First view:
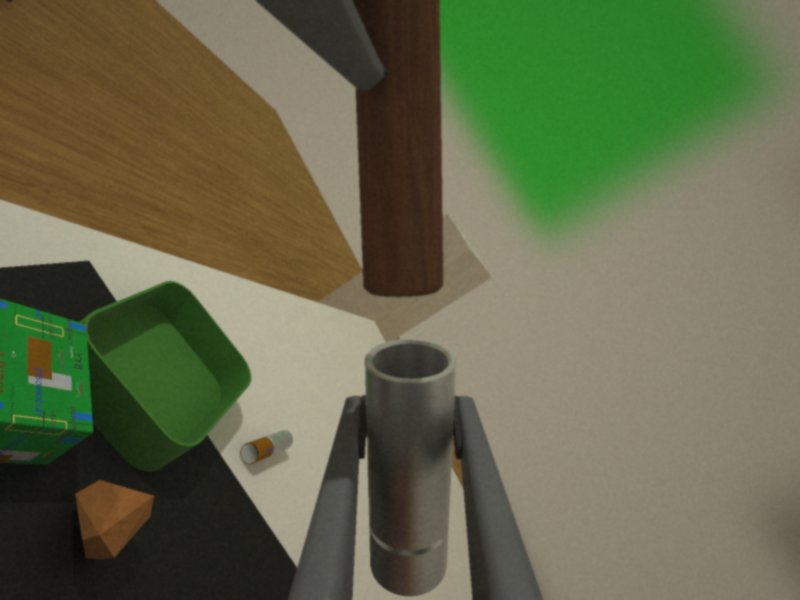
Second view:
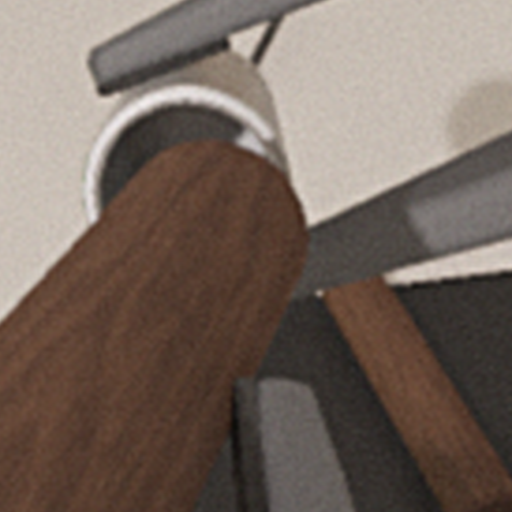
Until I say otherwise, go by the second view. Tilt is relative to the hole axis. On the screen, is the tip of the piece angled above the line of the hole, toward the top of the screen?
Yes
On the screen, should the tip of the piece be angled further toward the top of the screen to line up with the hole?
No
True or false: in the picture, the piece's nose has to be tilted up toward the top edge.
False
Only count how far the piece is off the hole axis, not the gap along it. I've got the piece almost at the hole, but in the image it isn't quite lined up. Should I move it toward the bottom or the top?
top
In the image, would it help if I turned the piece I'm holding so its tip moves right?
No
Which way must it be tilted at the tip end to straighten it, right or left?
left
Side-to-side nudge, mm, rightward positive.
-3.4 mm
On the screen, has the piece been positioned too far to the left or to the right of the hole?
It has been positioned too far to the right.
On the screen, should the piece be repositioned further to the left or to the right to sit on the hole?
It should be repositioned further to the left.
